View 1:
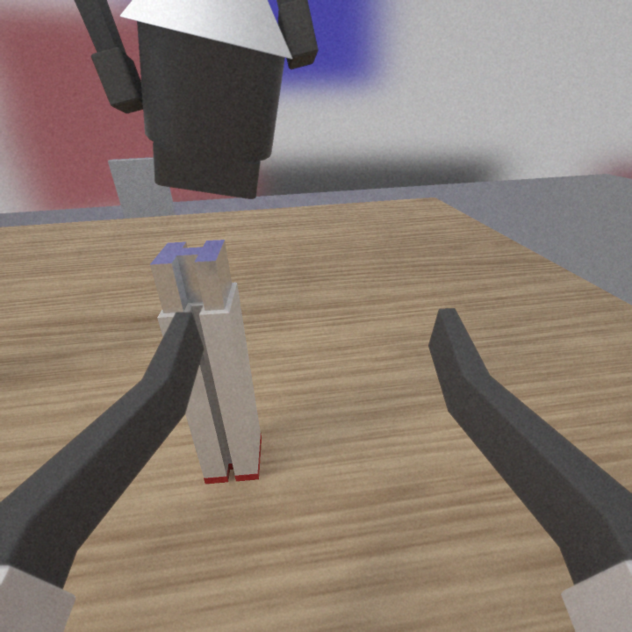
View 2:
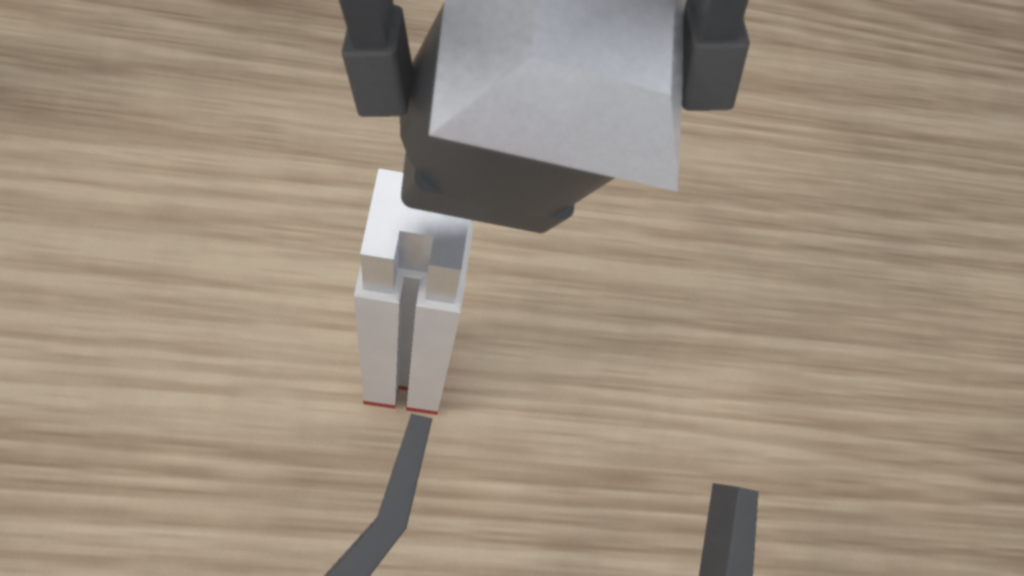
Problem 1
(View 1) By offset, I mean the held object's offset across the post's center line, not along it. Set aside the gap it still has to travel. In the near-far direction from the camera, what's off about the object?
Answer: It's too far from the camera.

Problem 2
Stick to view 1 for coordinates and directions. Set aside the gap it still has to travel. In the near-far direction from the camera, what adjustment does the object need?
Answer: Move it nearer the camera.

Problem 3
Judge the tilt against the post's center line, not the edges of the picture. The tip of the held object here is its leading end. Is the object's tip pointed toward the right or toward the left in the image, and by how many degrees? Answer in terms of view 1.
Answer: Toward the left, 11°

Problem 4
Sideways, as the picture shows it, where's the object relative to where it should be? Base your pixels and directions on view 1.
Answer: Too far right

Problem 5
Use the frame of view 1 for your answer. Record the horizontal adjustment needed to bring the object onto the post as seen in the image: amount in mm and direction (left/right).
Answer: 13.0 mm left

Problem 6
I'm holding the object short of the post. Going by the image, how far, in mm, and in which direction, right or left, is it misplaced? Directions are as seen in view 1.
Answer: 13.0 mm, right

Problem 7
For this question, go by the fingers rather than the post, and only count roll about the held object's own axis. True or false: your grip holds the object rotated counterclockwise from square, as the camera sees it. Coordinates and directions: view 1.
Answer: False

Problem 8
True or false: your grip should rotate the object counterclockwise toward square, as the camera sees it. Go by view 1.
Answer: True

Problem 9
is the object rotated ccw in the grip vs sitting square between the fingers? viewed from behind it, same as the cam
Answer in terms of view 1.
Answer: no

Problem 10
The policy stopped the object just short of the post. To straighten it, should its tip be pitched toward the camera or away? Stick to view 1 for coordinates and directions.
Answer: Its tip should be pitched toward the camera.

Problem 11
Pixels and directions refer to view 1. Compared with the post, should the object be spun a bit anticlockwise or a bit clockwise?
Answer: clockwise

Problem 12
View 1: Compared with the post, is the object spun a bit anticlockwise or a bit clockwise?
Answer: anticlockwise
